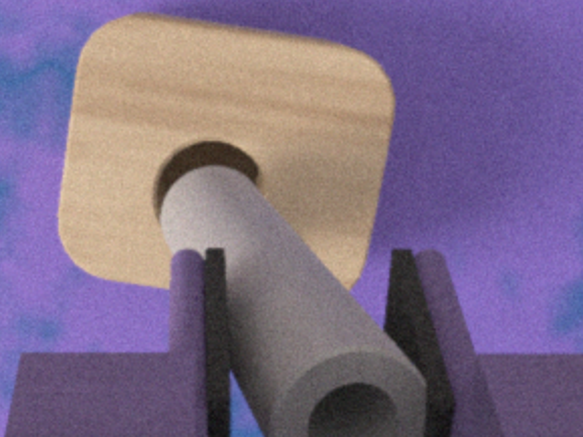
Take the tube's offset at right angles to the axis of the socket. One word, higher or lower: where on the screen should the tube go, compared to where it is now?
higher

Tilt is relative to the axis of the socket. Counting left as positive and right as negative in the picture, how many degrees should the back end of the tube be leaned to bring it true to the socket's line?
9°

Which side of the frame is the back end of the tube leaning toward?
Right

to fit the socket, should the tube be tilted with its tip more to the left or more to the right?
right

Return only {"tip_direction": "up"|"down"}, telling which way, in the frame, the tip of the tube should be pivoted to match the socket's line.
{"tip_direction": "down"}

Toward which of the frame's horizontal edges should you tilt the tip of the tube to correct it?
Toward the bottom edge

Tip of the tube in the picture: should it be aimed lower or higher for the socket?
lower
